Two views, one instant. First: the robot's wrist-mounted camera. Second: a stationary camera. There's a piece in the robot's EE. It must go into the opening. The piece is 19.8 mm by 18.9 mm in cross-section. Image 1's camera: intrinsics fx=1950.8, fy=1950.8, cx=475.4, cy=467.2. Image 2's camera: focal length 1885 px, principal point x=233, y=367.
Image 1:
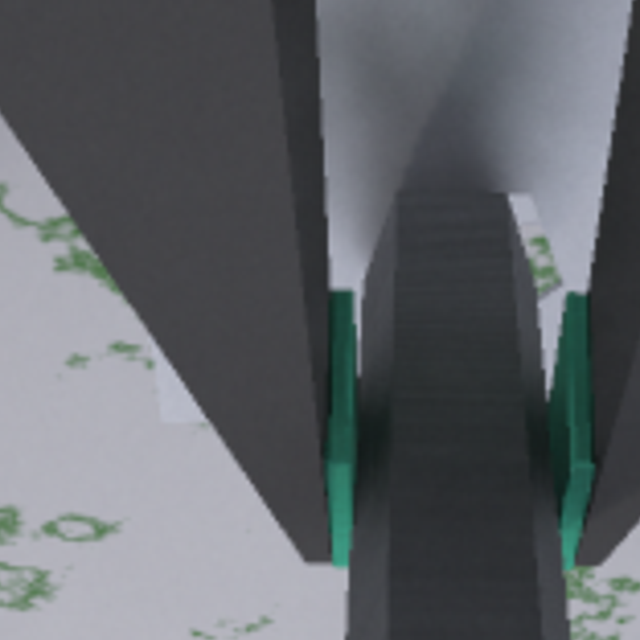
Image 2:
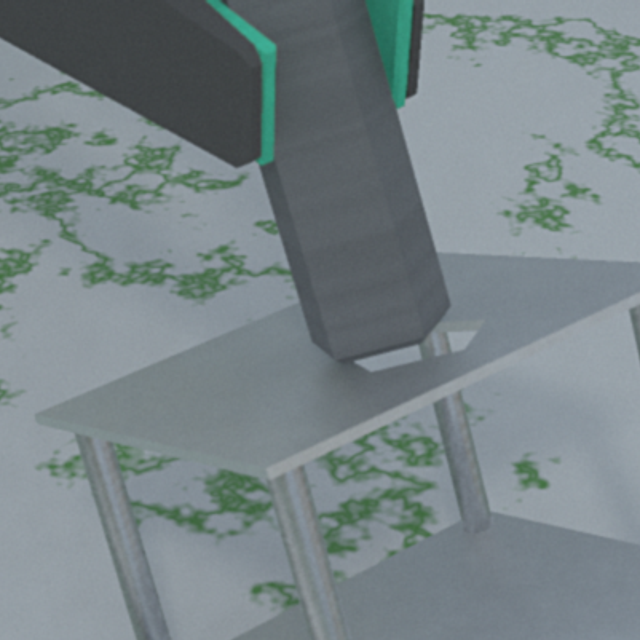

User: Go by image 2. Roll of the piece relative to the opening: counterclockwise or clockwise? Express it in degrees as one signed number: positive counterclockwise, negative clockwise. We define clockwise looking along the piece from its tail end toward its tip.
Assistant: -3.2

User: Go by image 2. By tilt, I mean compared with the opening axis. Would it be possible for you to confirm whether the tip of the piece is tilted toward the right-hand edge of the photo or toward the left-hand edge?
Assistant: It is tilted toward the right-hand edge.

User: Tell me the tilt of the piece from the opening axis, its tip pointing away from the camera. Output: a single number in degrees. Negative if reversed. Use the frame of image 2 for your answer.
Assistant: 1.2

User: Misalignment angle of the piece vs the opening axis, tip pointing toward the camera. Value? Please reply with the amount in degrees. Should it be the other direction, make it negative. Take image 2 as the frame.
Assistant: -1.2
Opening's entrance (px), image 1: x=476, y=264
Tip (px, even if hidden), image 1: x=450, y=253
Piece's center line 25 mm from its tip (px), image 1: x=453, y=369
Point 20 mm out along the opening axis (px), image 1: x=488, y=355
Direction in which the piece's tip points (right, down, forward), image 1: [-0.02, -0.57, 0.82]
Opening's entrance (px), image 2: x=414, y=343
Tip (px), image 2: x=382, y=338
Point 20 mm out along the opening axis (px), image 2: x=379, y=203
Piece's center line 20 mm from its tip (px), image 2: x=342, y=199
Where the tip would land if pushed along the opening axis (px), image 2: x=385, y=349
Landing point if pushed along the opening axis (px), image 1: x=449, y=246
